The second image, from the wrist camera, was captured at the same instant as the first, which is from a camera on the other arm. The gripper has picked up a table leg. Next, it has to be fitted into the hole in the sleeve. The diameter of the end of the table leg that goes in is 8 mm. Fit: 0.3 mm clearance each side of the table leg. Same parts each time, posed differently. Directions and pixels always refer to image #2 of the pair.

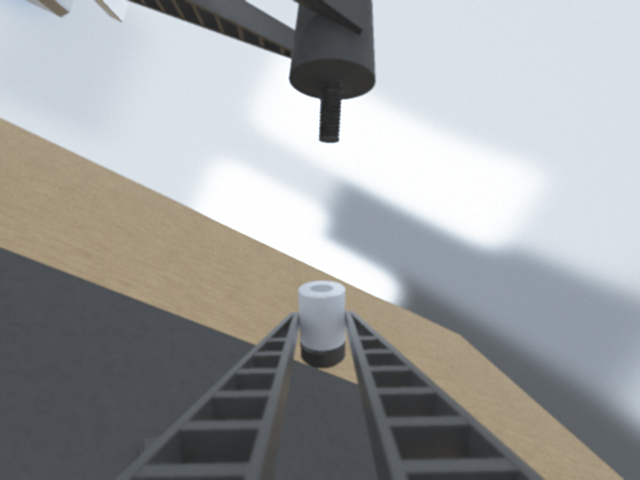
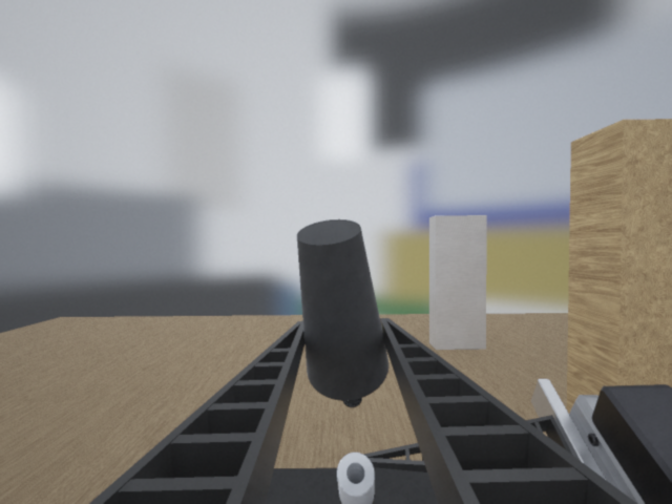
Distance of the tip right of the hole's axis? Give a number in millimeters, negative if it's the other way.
0.2

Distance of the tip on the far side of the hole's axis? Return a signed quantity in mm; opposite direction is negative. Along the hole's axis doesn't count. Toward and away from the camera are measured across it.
3.5

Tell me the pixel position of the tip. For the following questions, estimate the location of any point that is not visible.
(352, 398)

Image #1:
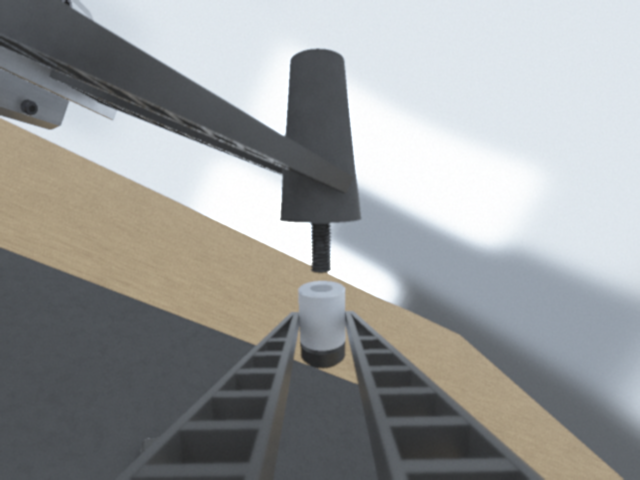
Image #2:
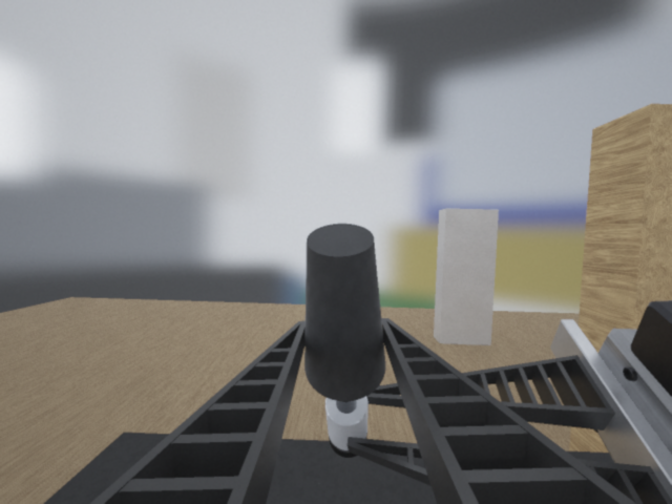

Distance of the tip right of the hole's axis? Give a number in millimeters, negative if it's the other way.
0.0

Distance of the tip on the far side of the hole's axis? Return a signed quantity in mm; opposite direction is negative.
0.0

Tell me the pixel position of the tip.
(346, 393)

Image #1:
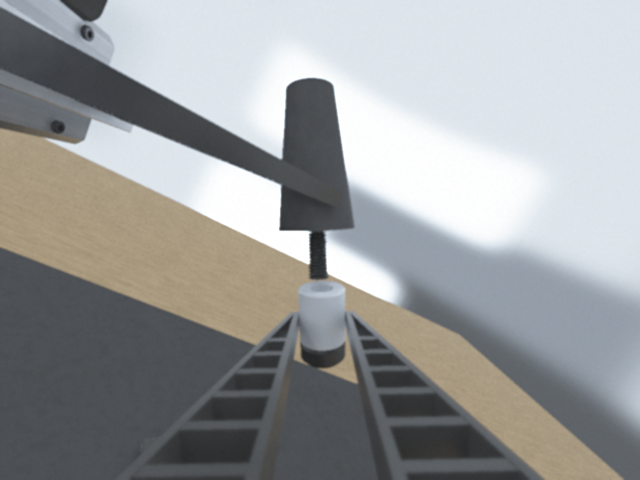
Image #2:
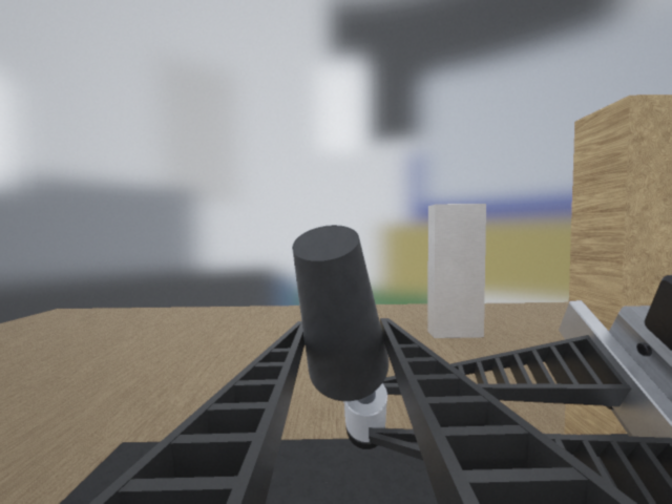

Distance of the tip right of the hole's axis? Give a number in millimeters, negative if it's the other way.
-4.6

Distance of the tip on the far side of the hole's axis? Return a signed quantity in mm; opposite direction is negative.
-0.7

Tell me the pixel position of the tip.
(353, 391)

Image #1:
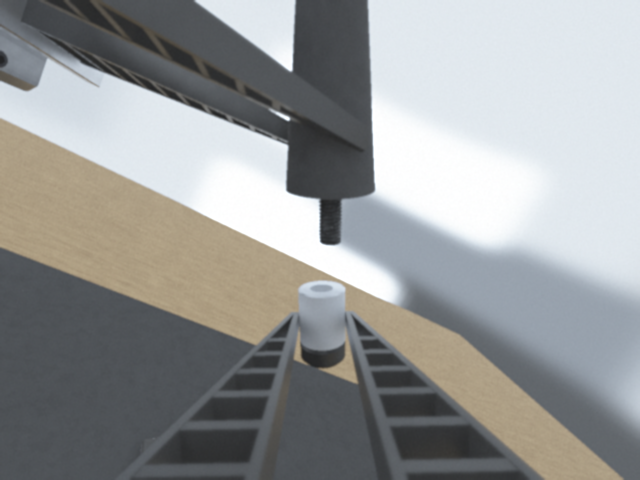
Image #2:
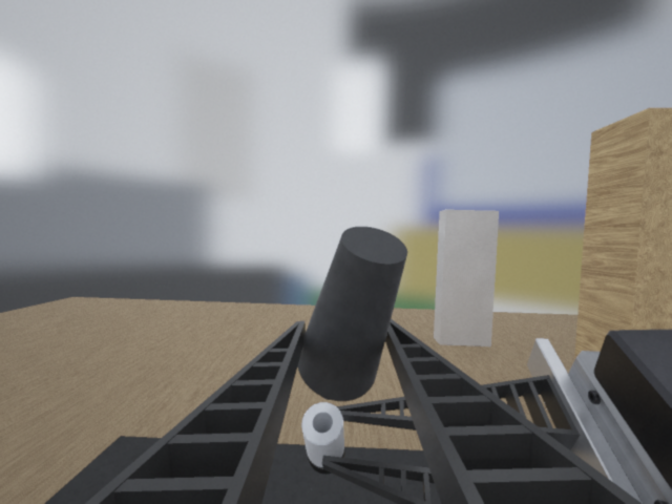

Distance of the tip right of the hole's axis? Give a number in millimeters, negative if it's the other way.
3.7

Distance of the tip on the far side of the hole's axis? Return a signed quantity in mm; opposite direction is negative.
2.2

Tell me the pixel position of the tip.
(328, 390)

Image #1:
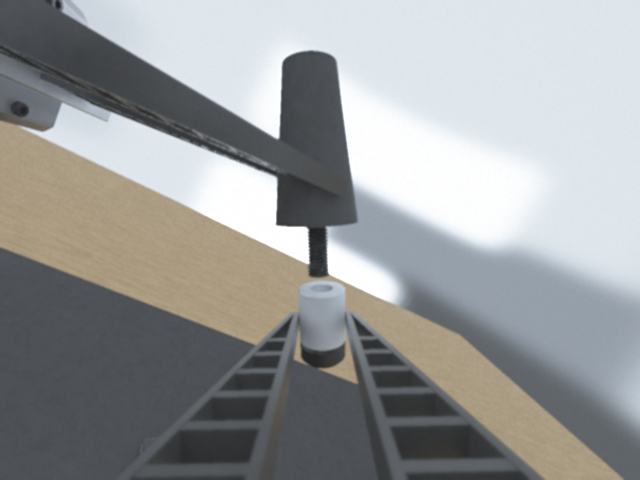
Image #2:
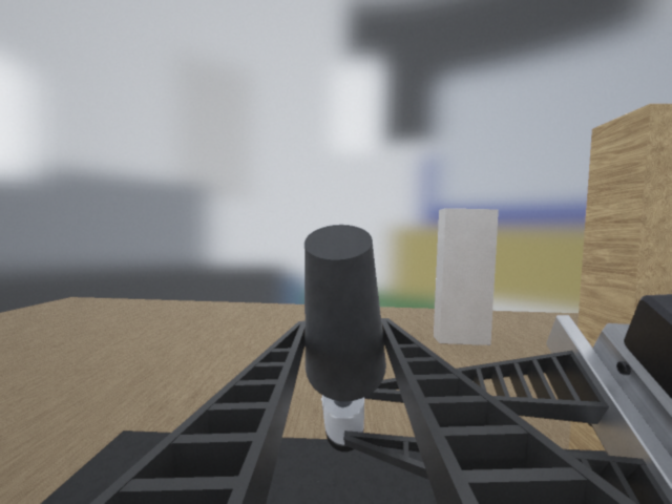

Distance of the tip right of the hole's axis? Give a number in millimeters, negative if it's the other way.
1.7

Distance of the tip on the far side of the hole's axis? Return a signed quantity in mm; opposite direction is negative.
-1.2

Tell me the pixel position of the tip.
(347, 391)

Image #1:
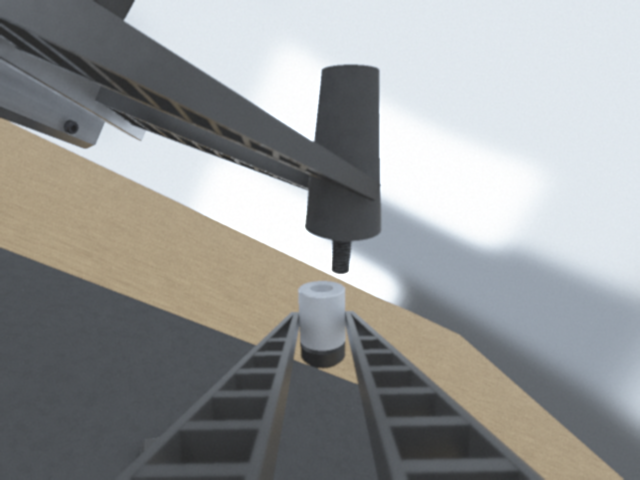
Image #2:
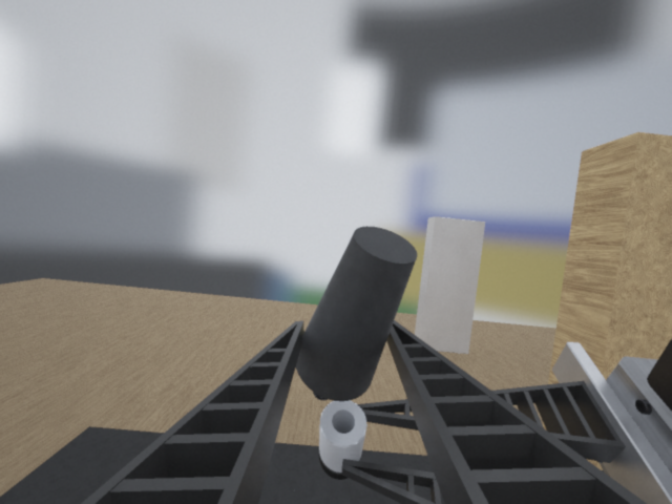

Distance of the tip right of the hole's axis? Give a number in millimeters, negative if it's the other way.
-8.9

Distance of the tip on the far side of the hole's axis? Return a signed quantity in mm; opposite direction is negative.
8.6

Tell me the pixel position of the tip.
(321, 391)
